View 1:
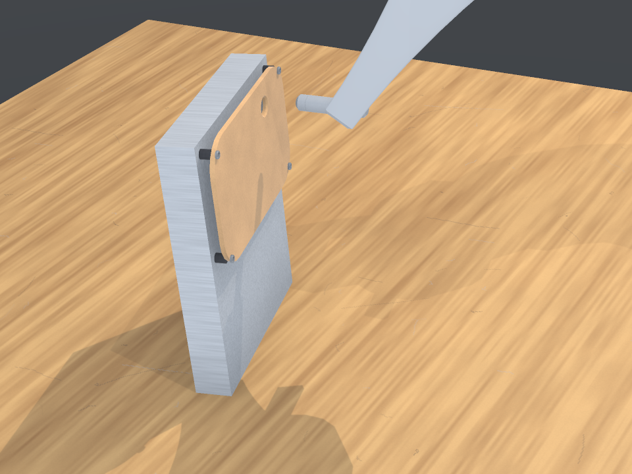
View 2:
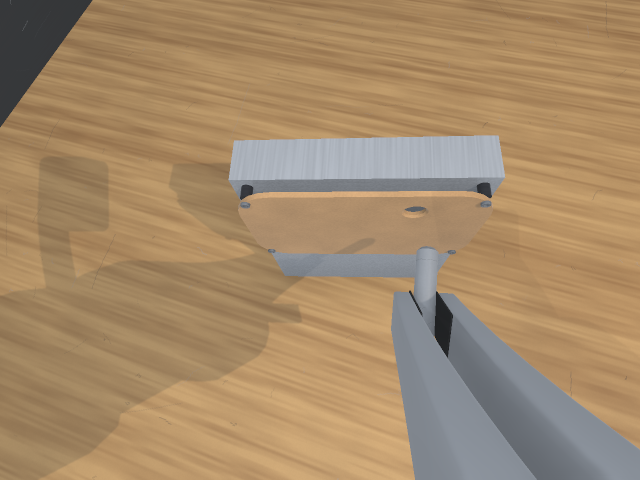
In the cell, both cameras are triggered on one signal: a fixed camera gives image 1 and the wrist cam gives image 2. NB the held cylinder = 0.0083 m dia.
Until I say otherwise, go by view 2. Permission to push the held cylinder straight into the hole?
Not yet. Tilt the held cylinder's rear end 7 degrees to the right, pivoting on its tip. Move the held cylinder 3.9 mm to the left and 0.5 mm further from the camera. Then slide it straight in.
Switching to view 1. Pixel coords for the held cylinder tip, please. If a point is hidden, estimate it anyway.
[297, 102]
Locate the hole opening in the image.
[264, 106]
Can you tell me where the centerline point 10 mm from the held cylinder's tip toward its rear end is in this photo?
[316, 104]
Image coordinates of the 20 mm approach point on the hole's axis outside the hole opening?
[302, 107]
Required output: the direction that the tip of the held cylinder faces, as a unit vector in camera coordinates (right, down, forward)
[-0.92, -0.14, 0.36]
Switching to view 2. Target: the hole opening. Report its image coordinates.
[415, 212]
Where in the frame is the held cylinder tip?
[427, 248]
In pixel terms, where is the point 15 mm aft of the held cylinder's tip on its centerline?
[425, 285]
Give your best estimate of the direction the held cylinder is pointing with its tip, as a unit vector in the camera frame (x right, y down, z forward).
[0.15, -0.93, 0.33]
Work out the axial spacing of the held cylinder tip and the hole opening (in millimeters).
16.4 mm
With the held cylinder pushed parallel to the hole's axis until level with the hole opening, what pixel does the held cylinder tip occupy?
[424, 210]
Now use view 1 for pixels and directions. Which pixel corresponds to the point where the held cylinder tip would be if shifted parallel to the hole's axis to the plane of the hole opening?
[266, 101]
